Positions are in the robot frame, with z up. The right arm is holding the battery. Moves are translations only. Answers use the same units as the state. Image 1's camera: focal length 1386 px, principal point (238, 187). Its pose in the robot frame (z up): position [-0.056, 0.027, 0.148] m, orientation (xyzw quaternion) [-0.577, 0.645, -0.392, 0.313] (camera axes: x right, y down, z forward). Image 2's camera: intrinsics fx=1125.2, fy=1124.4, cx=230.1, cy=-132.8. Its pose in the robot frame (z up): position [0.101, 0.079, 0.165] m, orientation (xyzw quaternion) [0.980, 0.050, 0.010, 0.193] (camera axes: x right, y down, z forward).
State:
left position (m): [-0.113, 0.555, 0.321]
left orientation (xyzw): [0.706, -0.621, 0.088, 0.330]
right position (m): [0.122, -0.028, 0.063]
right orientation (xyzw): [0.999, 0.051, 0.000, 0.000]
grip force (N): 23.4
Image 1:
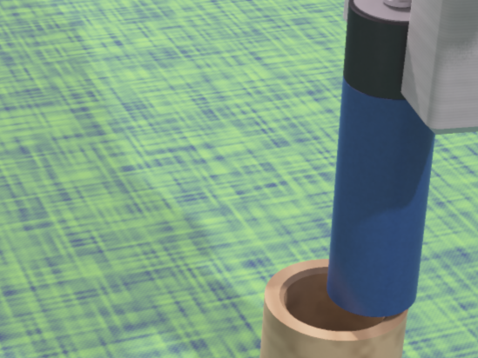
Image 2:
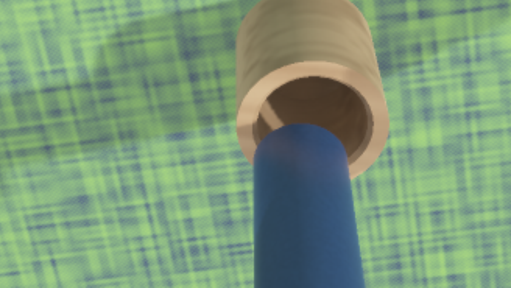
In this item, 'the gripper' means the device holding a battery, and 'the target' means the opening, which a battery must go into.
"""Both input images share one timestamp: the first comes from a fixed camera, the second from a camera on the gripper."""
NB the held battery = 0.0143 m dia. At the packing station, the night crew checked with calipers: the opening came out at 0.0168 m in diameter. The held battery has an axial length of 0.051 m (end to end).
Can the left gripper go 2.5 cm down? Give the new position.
[-0.113, 0.555, 0.296]

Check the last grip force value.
23.4 N

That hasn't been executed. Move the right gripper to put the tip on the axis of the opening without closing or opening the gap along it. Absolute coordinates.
[0.123, -0.023, 0.063]
